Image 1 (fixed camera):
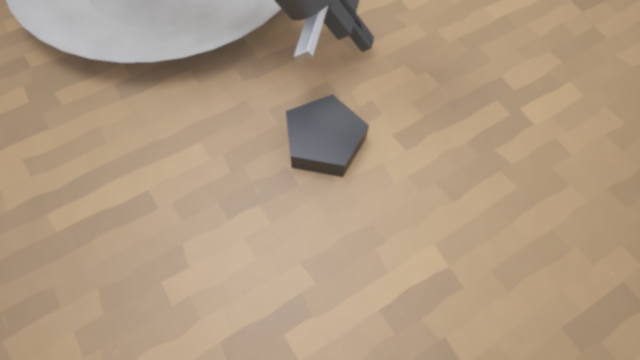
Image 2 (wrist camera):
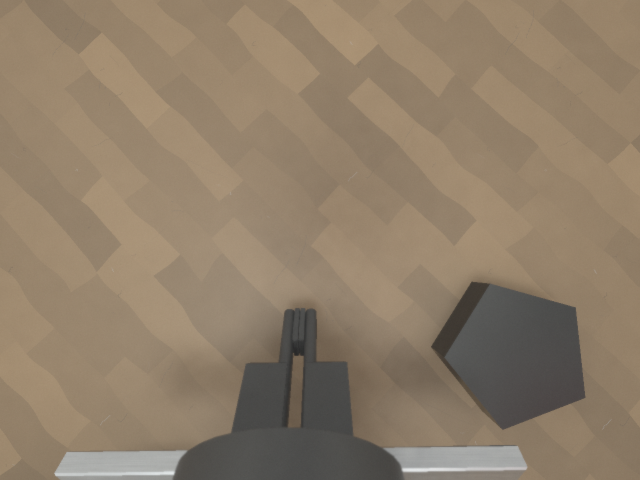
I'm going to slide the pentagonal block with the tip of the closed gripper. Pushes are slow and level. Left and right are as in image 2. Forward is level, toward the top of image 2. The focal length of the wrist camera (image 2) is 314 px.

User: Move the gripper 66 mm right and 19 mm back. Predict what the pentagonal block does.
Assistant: It slides, and turns counterclockwise by about 10° (seen from above).
